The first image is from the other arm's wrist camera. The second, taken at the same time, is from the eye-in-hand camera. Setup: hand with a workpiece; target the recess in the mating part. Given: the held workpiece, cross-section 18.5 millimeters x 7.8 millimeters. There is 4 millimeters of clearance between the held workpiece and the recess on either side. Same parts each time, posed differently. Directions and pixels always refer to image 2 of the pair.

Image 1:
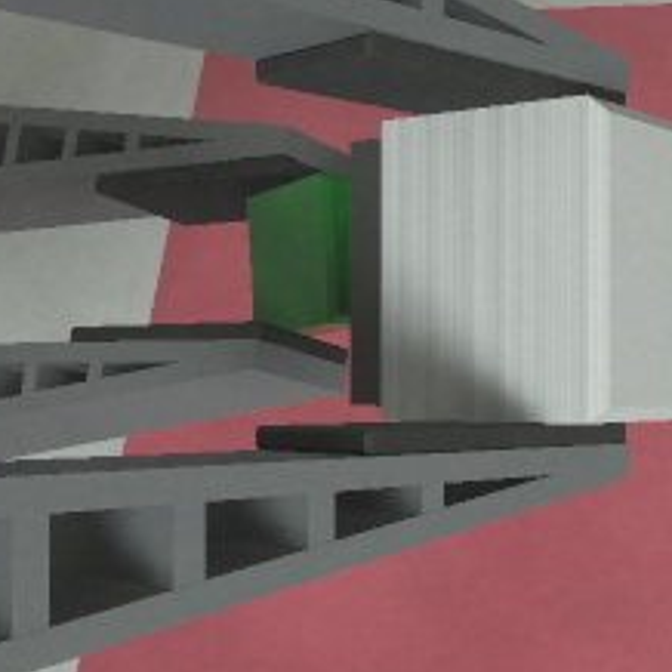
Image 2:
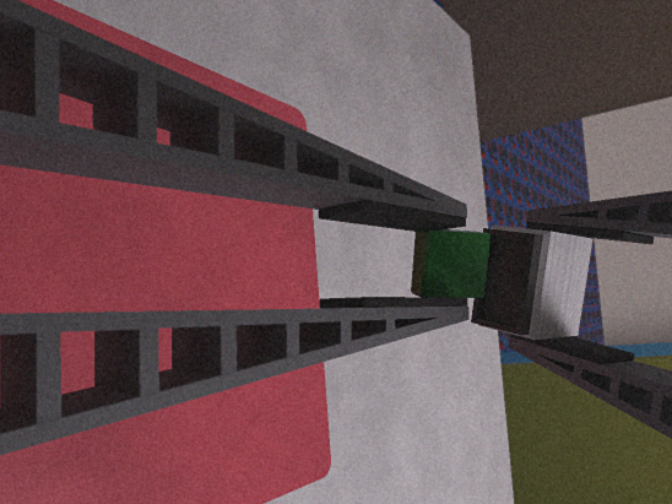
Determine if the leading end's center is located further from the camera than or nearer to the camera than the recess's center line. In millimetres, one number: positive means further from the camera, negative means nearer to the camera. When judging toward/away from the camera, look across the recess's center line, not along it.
+0.9

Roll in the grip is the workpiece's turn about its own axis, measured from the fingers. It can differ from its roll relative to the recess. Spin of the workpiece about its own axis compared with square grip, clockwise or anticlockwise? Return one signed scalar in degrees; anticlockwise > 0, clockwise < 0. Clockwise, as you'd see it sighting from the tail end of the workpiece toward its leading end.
-12

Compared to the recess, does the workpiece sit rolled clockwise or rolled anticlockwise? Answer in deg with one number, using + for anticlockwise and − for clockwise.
-1

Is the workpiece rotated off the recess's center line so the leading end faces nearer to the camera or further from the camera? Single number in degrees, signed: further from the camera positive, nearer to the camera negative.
-17

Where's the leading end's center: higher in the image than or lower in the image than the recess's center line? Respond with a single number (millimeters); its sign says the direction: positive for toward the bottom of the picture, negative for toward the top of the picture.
-4.4

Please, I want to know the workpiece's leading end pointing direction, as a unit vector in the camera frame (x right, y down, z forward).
[0.83, -0.01, 0.55]

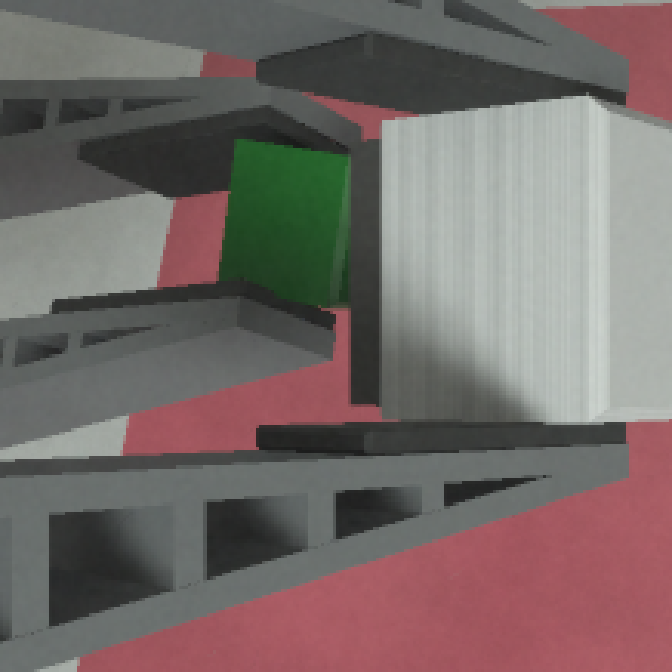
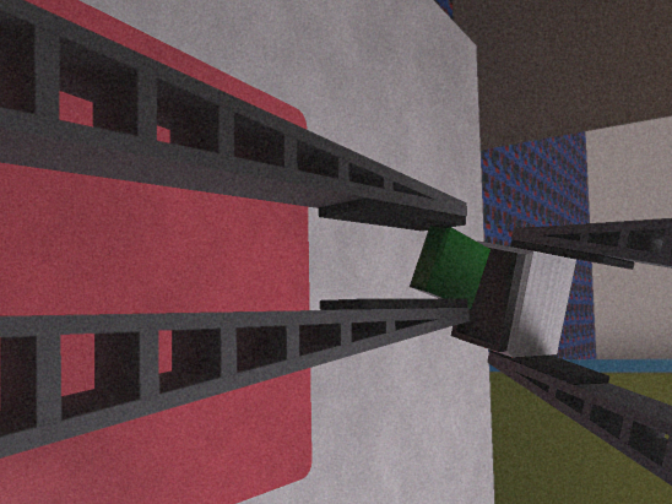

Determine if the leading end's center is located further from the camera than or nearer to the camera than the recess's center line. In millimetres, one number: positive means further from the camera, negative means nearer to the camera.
-0.5

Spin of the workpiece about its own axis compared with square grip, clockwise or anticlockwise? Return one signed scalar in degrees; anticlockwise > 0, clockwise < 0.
-14

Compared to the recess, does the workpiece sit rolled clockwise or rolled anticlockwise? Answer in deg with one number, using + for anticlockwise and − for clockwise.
0

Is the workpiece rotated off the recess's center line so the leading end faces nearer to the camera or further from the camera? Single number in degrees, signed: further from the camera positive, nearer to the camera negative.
+1

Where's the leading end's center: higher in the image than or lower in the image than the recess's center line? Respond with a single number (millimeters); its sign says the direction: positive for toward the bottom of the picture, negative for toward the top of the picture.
-5.4

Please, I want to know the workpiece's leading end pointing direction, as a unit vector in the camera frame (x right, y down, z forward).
[0.57, 0.24, 0.78]

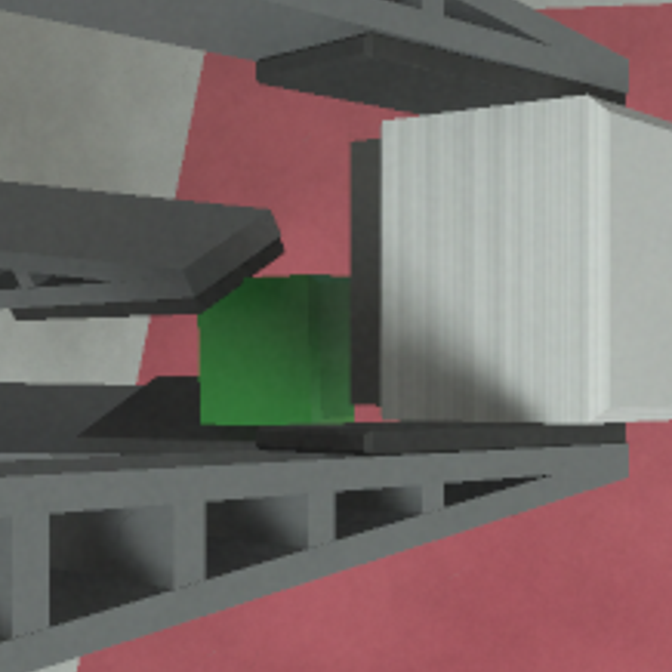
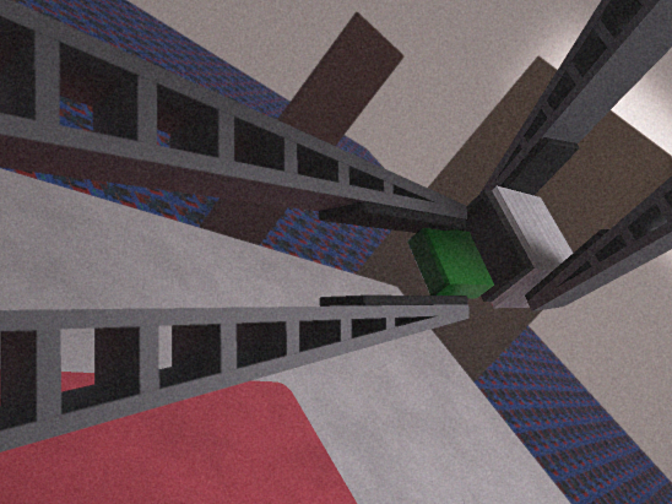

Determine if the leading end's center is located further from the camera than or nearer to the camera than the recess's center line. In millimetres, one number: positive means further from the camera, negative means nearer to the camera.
-5.6

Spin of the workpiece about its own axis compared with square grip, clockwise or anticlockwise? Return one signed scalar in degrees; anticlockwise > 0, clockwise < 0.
+29

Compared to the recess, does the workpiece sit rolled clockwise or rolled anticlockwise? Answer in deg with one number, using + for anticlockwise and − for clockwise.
-2

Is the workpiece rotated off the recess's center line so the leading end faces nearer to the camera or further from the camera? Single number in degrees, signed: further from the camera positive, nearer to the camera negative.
0

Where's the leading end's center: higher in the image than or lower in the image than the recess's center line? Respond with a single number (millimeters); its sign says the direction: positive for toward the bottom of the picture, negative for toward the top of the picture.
+6.2

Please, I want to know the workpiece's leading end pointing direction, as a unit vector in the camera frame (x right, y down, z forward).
[0.63, 0.00, 0.77]

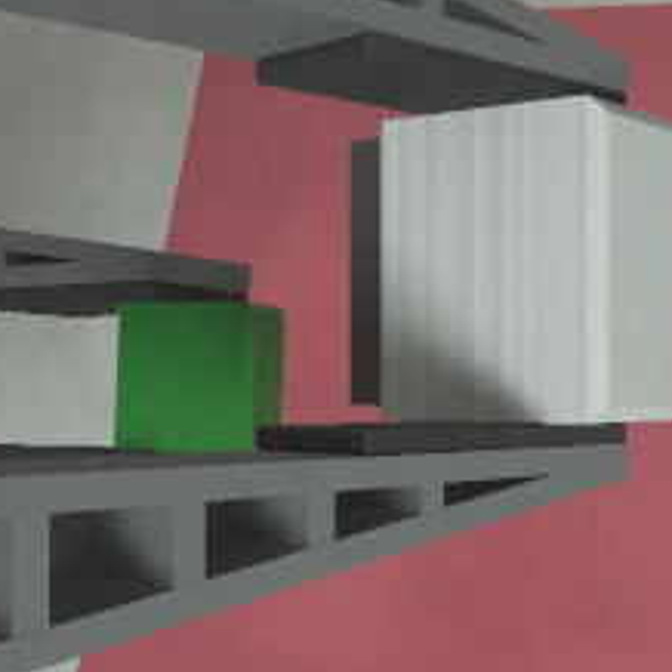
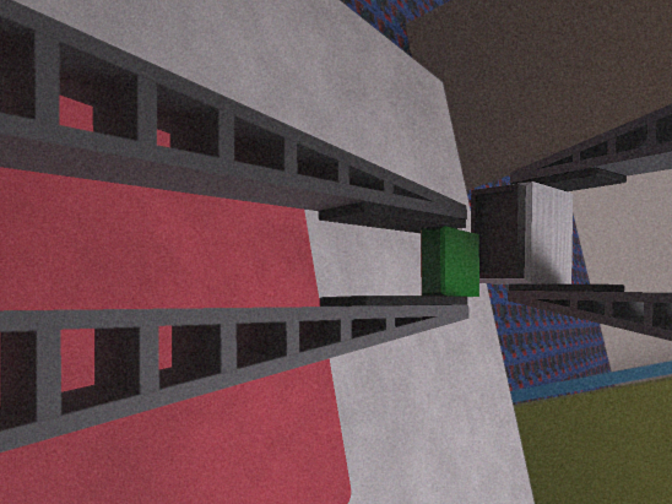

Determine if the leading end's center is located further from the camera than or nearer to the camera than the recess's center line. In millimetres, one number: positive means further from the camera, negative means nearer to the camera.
-6.1

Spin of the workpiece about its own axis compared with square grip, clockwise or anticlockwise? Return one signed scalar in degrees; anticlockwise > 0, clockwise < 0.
0

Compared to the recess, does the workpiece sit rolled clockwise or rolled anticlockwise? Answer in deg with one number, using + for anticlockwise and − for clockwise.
+2

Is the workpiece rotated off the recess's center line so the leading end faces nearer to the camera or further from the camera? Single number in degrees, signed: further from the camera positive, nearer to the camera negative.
+10

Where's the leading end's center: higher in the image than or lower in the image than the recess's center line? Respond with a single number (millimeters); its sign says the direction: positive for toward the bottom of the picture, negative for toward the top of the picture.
+11.3

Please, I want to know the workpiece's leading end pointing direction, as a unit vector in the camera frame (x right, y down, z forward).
[0.49, 0.01, 0.87]
